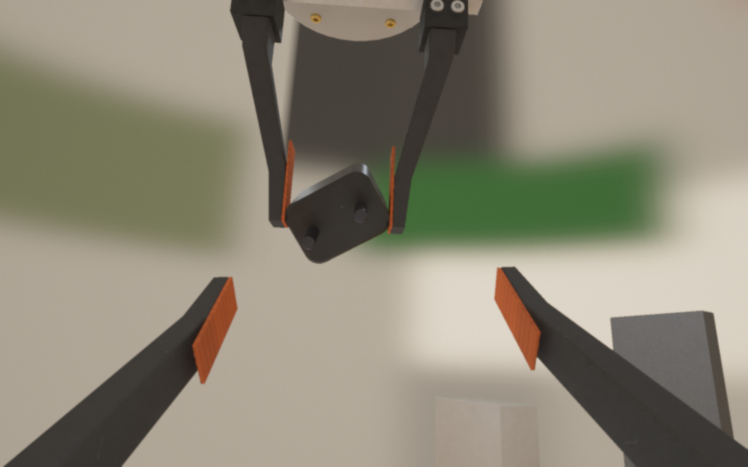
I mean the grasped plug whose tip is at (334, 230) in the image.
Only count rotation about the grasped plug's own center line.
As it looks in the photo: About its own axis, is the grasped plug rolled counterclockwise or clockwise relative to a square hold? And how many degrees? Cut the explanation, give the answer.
Counterclockwise, 31°

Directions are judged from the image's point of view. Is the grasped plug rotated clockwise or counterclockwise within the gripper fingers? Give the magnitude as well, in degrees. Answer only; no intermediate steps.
Counterclockwise, 31°

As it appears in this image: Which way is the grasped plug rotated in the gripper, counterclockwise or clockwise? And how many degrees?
Counterclockwise, 31°

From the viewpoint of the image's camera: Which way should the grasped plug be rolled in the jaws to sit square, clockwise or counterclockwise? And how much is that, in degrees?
Clockwise, 31°
